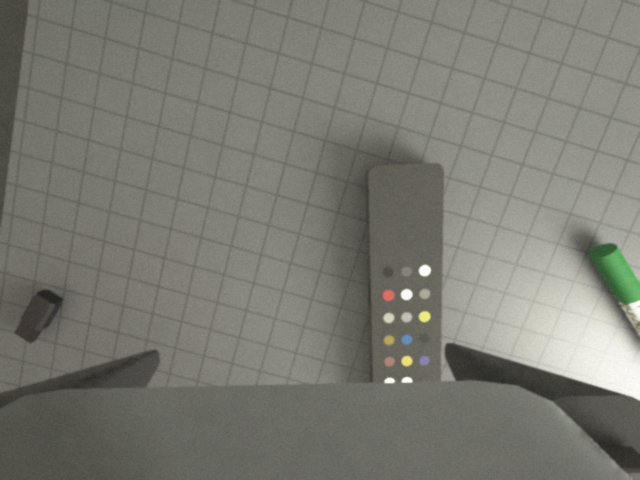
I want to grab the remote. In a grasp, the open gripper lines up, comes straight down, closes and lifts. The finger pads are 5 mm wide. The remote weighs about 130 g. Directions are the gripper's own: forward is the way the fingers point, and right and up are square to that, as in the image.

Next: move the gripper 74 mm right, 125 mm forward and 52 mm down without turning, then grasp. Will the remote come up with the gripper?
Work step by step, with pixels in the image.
Open fingertips: (350, 332) and (488, 329)
Their height above the table: 7 mm
Way in: clear.
The fingers overlap it by 12 mm from their tips.
Width at the pads: 47 mm
Once gripped, the pads press on it about 5° from head-on.
Weight: about 130 g
Center of mass: (403, 295), 28 mm horizontally from the middle of where it's gripped
The pads can hold that.
Answer: Yes.
